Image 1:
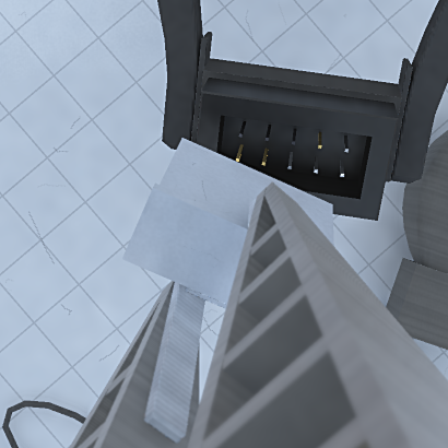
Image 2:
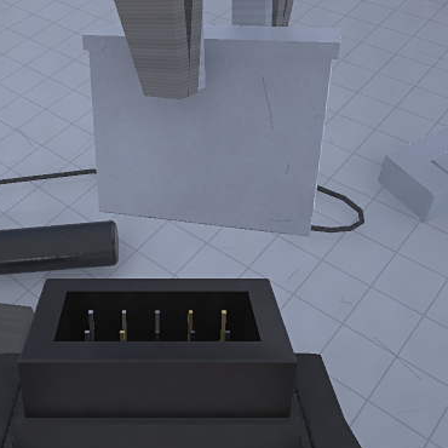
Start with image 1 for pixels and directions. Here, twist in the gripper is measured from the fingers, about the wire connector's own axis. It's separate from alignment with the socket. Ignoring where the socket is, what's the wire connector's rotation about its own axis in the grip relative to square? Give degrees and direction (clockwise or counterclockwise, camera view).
18° counterclockwise
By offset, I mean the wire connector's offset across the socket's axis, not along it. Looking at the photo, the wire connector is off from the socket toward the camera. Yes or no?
No
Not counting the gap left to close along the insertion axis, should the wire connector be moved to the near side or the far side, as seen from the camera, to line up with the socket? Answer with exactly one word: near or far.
near
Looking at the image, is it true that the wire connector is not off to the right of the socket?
Yes
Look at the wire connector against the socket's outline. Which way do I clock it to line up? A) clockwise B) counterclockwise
B
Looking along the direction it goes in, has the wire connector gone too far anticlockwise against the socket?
No
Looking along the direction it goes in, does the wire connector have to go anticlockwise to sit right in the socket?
Yes
